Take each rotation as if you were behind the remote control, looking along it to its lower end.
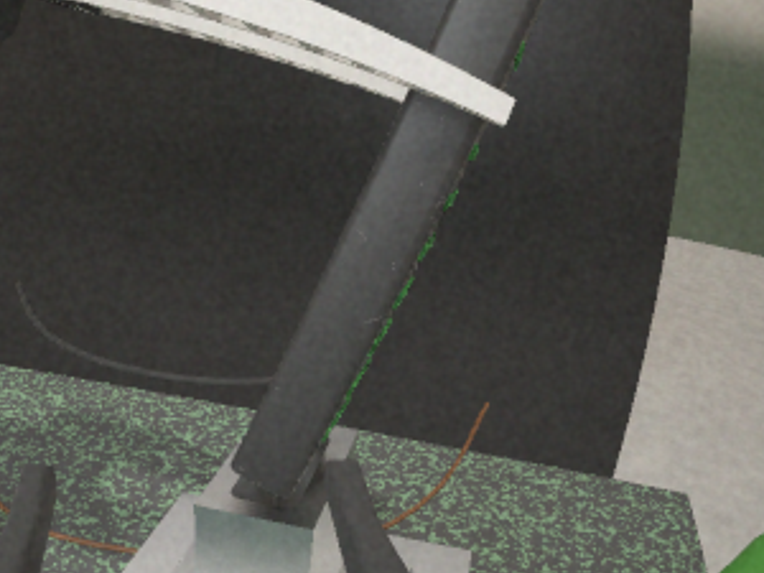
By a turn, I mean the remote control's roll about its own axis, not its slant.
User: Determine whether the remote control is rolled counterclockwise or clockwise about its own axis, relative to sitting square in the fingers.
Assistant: Clockwise
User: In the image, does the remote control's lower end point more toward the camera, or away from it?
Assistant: Away
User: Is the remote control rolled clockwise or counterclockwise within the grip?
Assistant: Clockwise
